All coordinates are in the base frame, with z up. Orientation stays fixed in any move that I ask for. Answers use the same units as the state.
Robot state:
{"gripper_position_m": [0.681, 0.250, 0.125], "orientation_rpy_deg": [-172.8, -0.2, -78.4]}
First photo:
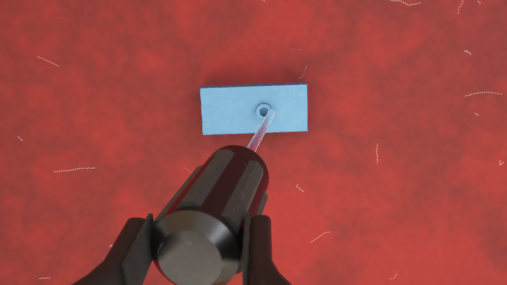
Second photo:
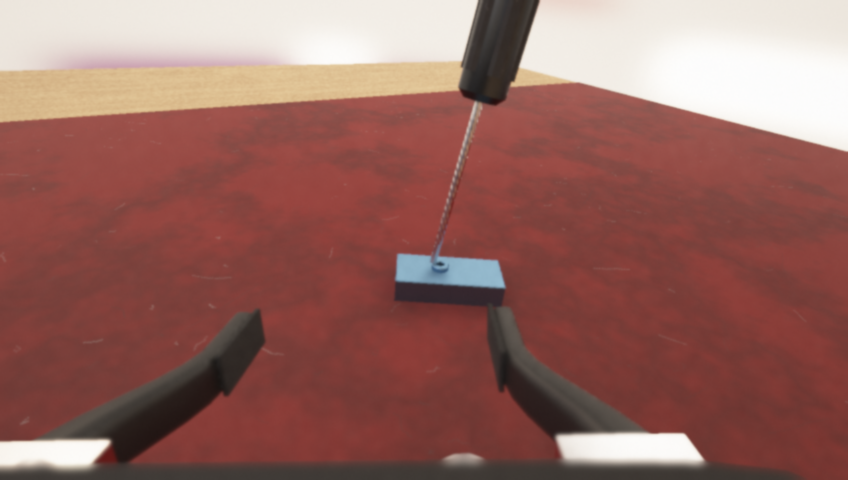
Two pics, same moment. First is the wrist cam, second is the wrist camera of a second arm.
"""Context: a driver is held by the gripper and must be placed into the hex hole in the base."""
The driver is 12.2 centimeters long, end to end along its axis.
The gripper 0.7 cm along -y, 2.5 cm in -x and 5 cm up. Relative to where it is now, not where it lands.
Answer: [-0.025, -0.007, 0.050]
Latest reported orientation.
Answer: [-172.8, -0.2, -78.4]
